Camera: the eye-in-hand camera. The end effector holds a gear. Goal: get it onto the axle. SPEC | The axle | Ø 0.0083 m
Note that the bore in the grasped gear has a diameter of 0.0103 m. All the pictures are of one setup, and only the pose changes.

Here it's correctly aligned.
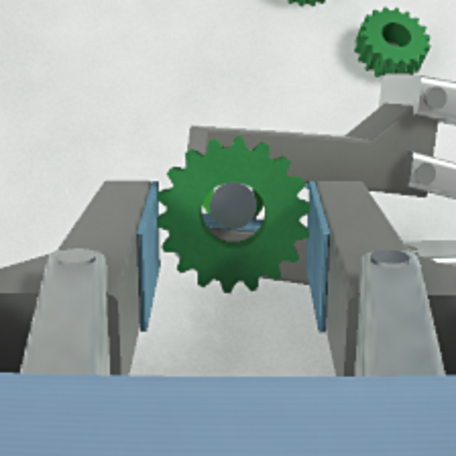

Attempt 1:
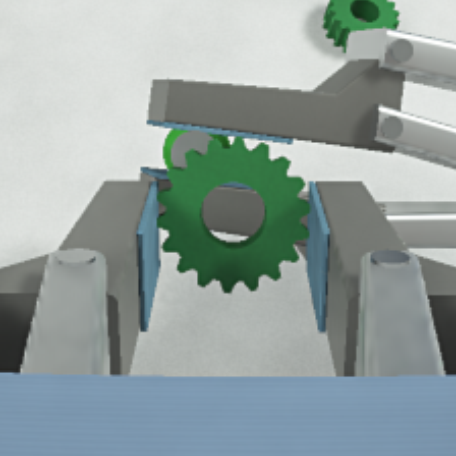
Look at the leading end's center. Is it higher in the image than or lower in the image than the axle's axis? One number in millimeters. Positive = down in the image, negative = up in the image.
9

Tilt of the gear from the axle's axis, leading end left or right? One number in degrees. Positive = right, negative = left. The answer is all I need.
2

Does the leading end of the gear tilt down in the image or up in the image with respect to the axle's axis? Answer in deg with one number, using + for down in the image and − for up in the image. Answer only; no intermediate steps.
-1
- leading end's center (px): [233, 210]
